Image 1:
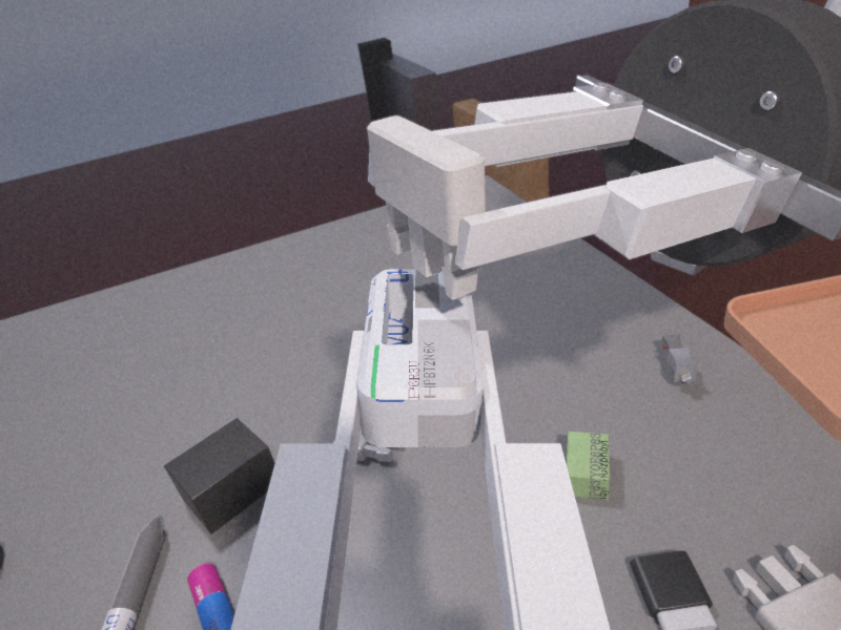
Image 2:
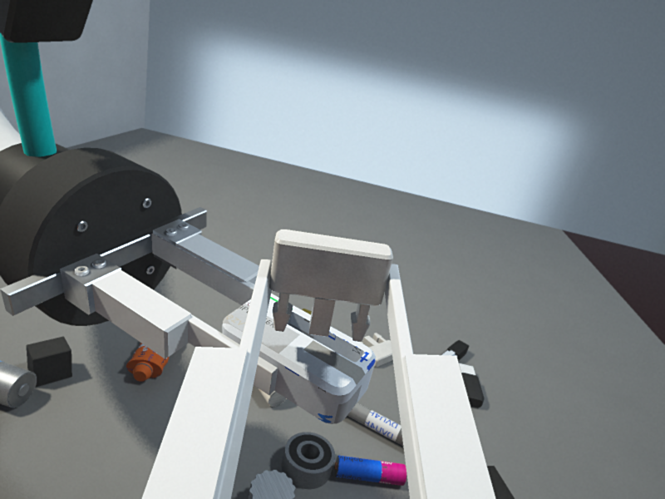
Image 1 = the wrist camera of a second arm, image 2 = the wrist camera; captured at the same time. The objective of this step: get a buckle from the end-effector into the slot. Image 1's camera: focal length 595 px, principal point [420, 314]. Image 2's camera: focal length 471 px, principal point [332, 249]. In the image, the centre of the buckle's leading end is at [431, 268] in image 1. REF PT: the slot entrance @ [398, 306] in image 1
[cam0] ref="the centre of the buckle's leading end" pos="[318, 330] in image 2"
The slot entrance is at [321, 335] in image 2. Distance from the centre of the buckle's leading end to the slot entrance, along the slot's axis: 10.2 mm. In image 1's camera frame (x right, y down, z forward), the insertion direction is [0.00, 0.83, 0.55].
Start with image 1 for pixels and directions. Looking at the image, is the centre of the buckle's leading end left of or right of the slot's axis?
Right
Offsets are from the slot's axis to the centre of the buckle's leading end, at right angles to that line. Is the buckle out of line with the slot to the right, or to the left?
right
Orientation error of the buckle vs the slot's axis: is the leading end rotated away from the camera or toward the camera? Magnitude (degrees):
Away, 2.5 deg
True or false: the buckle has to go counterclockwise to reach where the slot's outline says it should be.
False.
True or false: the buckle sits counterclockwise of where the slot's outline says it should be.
True.
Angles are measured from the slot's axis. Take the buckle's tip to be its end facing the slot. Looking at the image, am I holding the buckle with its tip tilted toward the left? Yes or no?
No
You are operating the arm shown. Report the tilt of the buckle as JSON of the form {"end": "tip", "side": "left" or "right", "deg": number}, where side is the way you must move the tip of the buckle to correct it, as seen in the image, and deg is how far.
{"end": "tip", "side": "left", "deg": 4.6}
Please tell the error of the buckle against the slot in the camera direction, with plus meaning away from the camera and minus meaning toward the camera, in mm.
+2.5 mm
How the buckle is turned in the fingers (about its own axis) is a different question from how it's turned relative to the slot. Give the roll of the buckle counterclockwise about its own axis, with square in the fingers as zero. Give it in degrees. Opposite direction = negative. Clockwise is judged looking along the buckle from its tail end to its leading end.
0.8
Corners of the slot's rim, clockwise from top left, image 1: [387, 273], [413, 273], [412, 344], [380, 344]
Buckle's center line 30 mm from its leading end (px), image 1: [422, 161]
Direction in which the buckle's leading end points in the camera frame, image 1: [0.08, 0.80, 0.59]
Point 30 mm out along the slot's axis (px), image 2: [334, 272]
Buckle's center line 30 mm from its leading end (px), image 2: [332, 257]
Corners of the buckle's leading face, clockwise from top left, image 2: [276, 318], [360, 329], [362, 342], [274, 330]
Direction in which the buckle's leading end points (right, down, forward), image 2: [-0.16, 0.88, 0.44]
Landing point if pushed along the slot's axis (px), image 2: [314, 350]
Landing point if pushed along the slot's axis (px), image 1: [430, 301]
